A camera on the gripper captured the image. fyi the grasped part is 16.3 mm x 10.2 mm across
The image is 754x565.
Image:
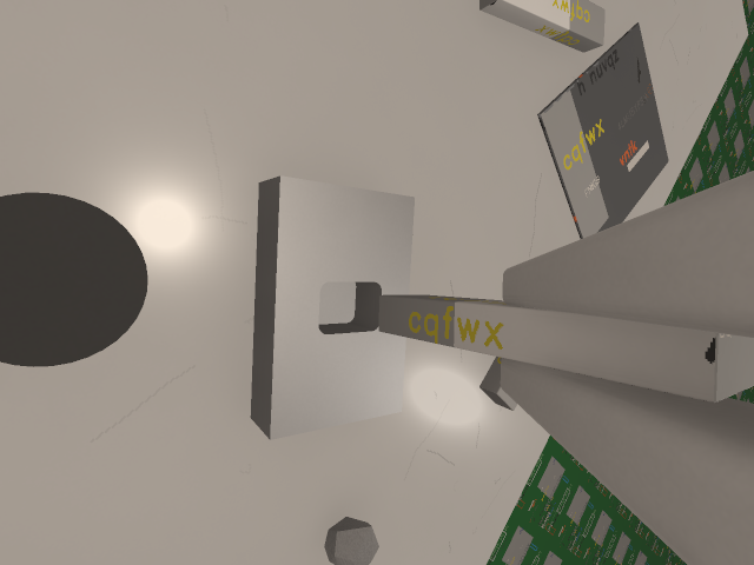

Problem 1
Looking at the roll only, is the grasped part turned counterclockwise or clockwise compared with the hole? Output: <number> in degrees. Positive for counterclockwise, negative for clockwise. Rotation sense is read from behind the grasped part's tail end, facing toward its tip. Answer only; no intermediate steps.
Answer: 0
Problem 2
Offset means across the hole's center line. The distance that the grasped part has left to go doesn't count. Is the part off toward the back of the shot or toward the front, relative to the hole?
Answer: Toward the back
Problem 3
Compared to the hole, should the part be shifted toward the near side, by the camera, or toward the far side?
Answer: Toward the near side, 9.6 mm.
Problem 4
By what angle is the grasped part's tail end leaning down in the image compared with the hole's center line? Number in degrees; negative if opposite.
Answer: -4
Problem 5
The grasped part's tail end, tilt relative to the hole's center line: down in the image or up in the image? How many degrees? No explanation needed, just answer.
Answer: 4° up
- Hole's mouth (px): [351, 307]
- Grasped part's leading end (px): [401, 312]
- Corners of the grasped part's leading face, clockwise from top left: [378, 295], [423, 294], [422, 328], [378, 331]
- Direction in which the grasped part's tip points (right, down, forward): [-0.57, -0.02, 0.82]
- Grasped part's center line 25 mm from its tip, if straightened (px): [465, 327]
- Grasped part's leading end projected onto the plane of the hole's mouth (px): [378, 306]
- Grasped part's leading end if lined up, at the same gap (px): [373, 313]
